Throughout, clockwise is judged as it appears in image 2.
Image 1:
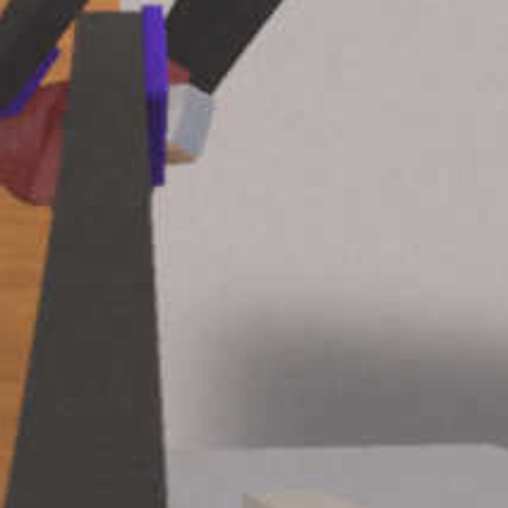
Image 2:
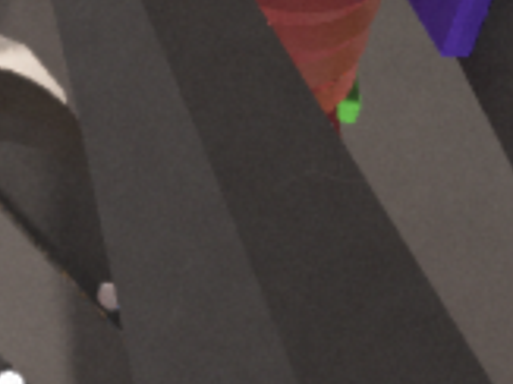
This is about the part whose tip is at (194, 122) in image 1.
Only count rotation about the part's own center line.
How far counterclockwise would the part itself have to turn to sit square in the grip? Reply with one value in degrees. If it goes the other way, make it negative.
16
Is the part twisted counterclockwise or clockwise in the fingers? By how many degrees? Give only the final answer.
clockwise, 16 degrees
